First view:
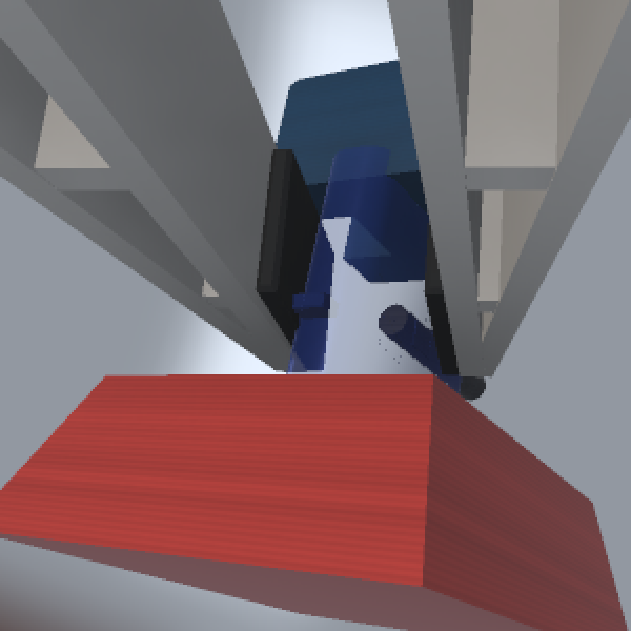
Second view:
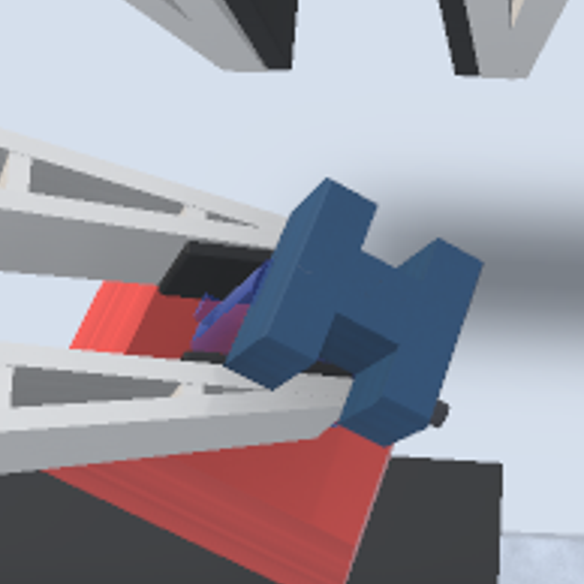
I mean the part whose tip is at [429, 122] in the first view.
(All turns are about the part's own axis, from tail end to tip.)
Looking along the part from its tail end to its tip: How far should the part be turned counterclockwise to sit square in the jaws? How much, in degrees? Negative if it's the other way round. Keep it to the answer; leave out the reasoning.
-22

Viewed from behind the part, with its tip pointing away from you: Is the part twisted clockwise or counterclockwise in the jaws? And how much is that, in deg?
counterclockwise, 22°
